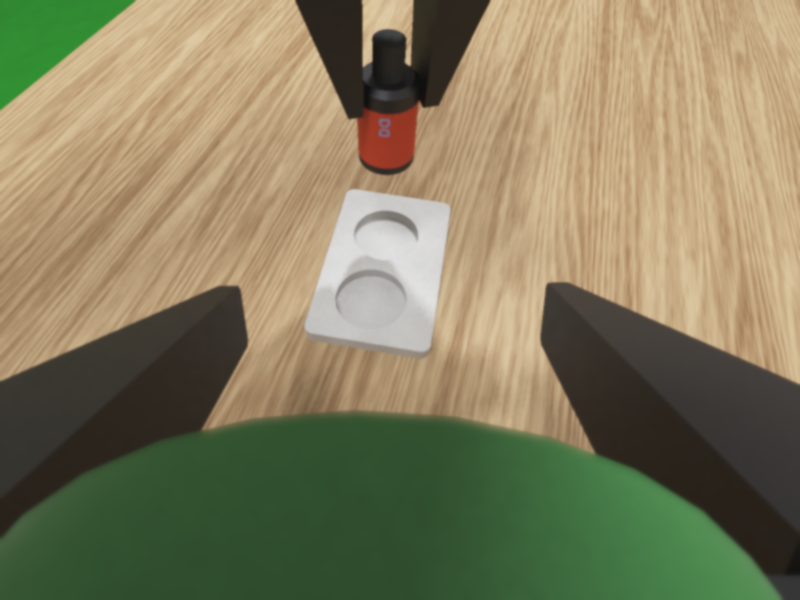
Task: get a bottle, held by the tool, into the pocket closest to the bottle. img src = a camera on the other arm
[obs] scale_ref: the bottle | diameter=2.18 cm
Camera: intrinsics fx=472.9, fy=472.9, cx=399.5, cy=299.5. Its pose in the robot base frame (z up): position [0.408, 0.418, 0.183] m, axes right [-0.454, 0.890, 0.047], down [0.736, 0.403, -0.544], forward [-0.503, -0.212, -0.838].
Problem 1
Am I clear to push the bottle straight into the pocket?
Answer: Yes. It's lined up and straight, so push it straight in.
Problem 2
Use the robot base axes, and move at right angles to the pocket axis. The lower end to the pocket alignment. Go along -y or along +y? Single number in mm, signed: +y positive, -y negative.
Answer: -0.6
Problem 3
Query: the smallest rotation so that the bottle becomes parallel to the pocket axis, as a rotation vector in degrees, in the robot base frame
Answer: [1, -2, 0]
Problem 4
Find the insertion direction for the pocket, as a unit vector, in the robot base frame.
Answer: [0.00, 0.00, -1.00]
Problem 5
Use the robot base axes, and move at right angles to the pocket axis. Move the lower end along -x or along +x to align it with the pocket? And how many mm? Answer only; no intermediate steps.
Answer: 3.5 mm -x
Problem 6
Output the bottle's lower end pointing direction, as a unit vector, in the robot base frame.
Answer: [-0.03, -0.01, -1.00]
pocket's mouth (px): (386, 234)
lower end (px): (386, 159)
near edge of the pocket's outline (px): (385, 260)
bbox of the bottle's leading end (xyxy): [363, 144, 408, 175]
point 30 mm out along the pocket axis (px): (387, 188)
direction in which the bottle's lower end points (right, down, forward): [-0.05, 0.52, 0.85]
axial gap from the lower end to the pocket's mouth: 49.0 mm
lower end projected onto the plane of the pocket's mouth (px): (383, 239)
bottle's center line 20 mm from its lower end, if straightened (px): (387, 115)
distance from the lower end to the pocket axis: 3.5 mm
